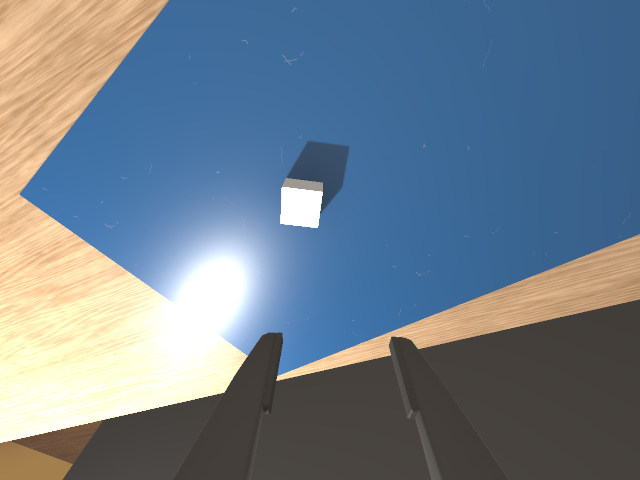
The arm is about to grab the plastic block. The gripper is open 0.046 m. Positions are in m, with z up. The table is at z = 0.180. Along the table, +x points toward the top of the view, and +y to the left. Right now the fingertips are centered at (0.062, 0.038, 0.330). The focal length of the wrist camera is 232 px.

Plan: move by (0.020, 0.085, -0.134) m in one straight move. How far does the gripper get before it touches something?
All the way

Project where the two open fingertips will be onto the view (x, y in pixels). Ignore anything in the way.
(208, 188) and (260, 189)

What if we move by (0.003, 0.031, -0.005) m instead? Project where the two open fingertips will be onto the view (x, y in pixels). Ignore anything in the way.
(214, 320) and (318, 324)

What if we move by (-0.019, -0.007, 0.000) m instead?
(300, 363) and (397, 366)

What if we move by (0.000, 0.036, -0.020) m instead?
(218, 301) and (309, 304)
